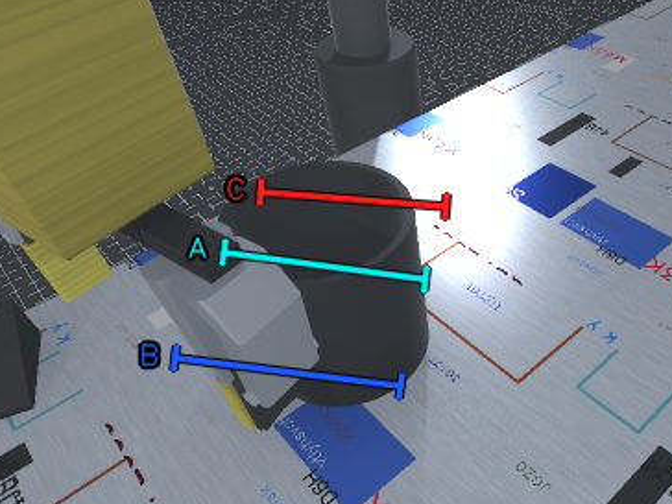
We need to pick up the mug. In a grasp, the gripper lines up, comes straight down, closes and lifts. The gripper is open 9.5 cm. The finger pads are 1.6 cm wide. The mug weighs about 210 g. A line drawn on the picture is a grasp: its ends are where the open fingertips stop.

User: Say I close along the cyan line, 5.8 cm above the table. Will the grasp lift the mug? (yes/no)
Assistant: yes
